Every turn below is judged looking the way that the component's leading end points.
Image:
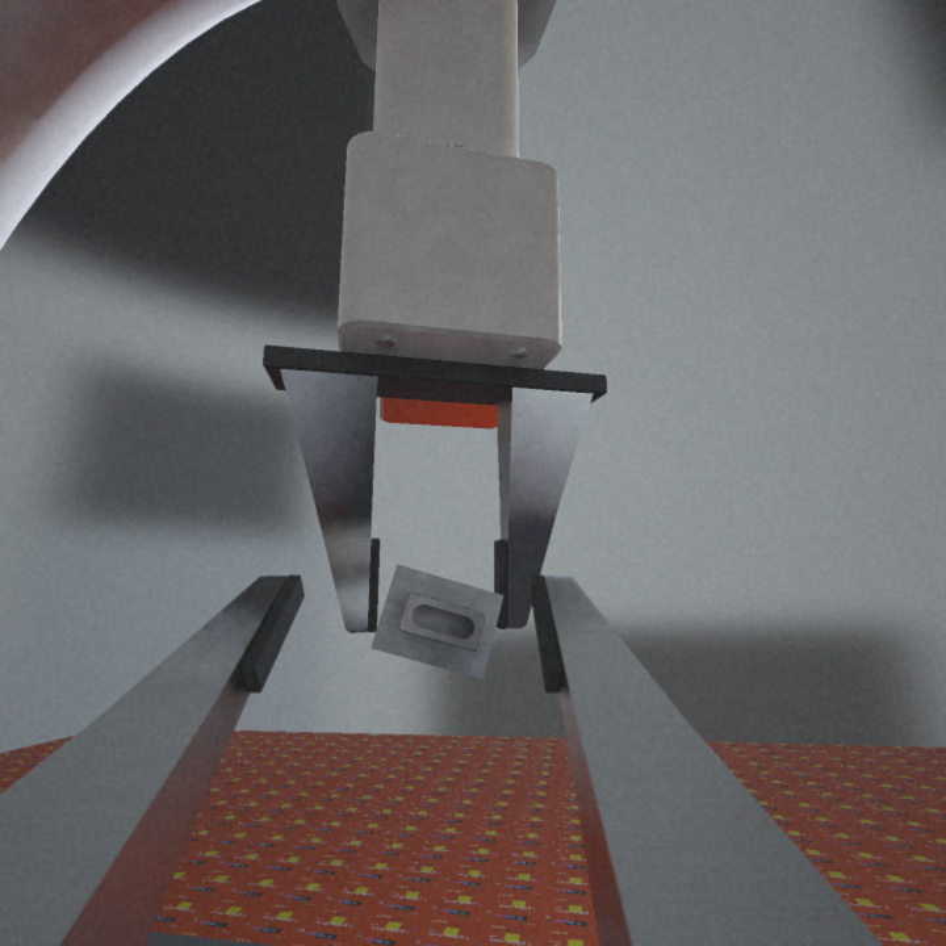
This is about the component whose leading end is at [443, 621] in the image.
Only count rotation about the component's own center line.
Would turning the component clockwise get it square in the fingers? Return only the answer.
yes
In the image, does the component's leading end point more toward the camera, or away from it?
toward
